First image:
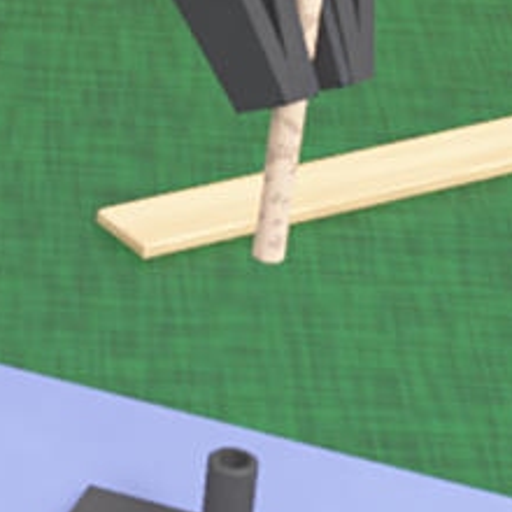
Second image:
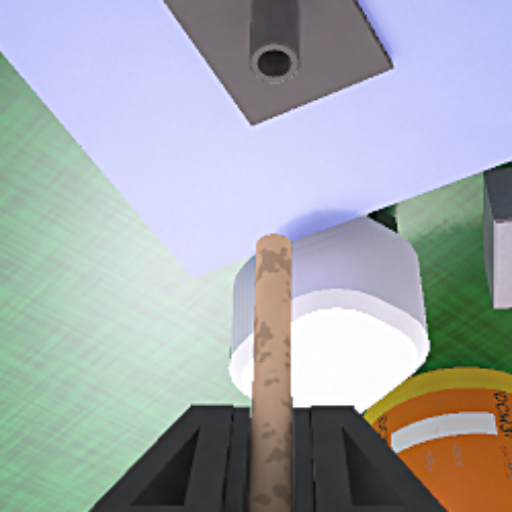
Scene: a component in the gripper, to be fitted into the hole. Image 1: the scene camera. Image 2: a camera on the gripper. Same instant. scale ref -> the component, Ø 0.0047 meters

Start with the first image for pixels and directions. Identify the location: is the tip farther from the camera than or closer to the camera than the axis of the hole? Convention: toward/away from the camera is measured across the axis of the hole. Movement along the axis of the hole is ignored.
closer
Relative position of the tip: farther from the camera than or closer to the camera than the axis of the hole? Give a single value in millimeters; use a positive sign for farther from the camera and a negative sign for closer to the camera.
-1.5
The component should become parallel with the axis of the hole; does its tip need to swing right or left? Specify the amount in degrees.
right, 2°
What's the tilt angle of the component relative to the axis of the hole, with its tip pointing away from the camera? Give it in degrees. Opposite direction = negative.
1
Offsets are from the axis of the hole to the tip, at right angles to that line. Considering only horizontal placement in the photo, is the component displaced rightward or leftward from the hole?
It's displaced rightward.
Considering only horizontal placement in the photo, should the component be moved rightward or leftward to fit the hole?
It should be moved leftward.
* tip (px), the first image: (268, 254)
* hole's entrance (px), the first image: (233, 459)
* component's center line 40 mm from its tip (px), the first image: (301, 21)
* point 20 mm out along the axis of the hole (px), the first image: (245, 349)
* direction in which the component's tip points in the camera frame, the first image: [-0.07, 0.90, 0.43]
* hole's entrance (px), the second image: (274, 63)
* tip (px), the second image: (273, 245)
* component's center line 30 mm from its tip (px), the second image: (271, 446)
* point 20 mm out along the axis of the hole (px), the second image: (273, 145)
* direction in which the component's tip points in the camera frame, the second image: [0.00, -0.65, 0.76]
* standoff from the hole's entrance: 37.8 mm
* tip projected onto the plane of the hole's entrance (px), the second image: (276, 75)
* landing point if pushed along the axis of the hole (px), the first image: (245, 465)
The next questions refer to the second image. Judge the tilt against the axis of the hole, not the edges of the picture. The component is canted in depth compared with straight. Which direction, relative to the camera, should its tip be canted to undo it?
Away from the camera
